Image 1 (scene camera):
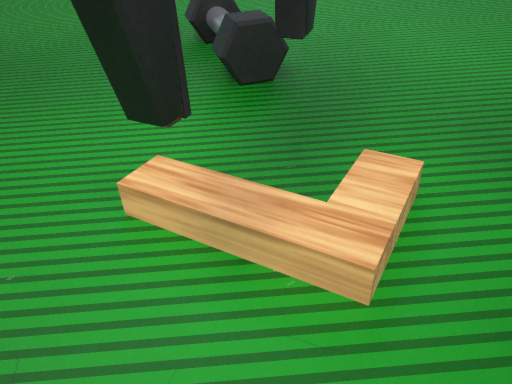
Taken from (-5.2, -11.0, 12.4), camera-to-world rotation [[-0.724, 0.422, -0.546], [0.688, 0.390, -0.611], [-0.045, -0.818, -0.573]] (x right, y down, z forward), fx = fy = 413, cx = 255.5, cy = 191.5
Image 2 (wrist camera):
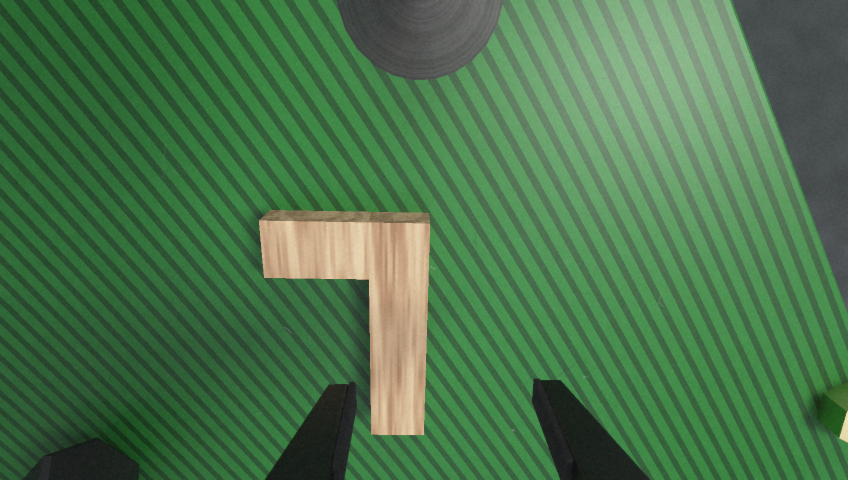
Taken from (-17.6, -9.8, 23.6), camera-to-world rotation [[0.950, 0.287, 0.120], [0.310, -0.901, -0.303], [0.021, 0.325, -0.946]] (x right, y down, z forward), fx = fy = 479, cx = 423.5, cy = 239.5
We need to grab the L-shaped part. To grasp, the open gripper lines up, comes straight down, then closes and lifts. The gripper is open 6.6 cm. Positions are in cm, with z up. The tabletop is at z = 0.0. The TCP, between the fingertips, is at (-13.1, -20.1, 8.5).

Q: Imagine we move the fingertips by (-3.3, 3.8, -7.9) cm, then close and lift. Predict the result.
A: A finger hits the L-shaped part on the way in.
